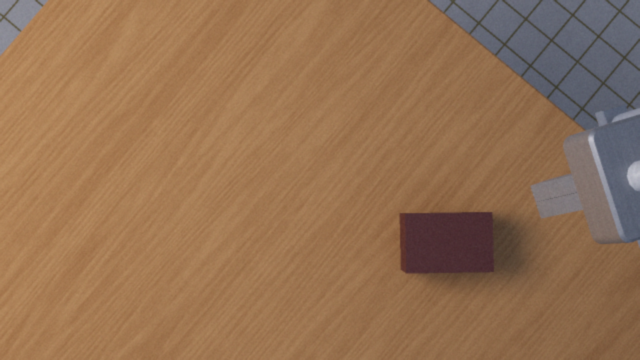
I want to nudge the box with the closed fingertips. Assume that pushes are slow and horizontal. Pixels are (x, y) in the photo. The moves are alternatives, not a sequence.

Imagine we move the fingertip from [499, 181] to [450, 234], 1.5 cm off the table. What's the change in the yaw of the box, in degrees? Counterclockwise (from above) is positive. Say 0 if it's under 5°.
-26

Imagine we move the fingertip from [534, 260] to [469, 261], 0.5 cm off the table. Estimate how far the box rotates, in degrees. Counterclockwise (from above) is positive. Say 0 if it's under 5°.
-8

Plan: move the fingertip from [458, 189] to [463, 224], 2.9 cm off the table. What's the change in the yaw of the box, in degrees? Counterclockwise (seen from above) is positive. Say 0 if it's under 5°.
-21
